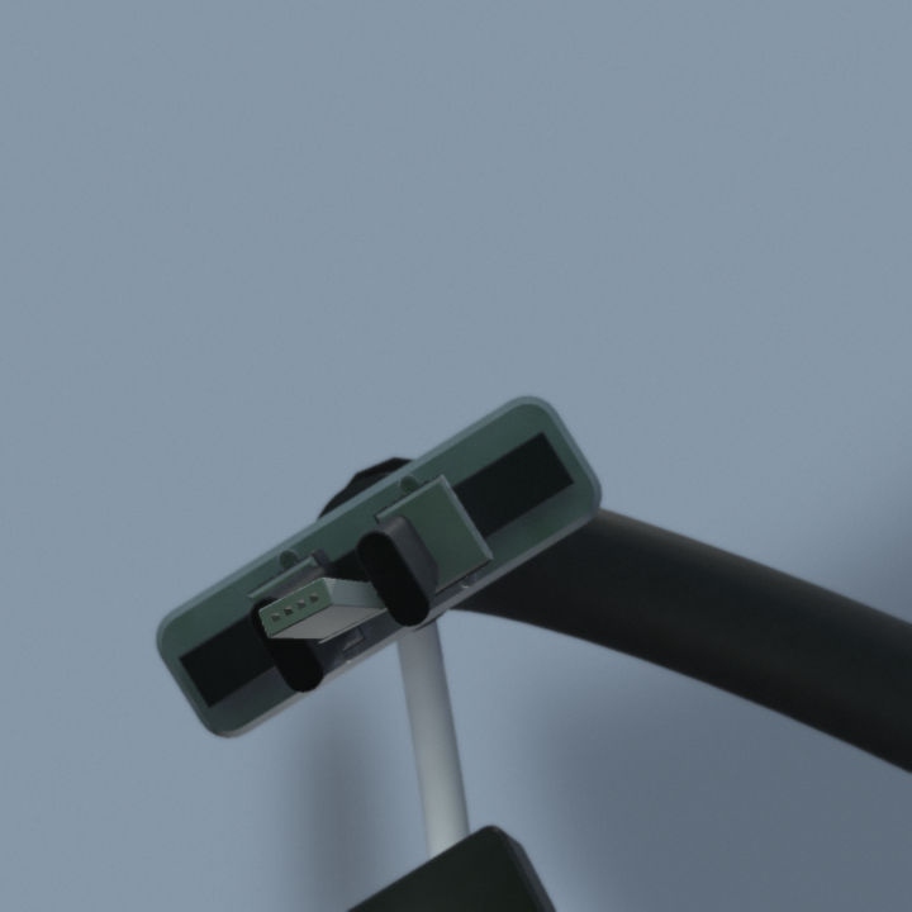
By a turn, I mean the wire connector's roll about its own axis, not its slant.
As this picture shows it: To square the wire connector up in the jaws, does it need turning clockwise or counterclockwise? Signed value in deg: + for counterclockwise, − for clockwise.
8
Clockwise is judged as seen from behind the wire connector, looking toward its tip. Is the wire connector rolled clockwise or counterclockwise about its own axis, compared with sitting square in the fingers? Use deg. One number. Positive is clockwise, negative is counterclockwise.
-8
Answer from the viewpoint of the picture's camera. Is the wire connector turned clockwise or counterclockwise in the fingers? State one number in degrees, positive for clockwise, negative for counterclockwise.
8
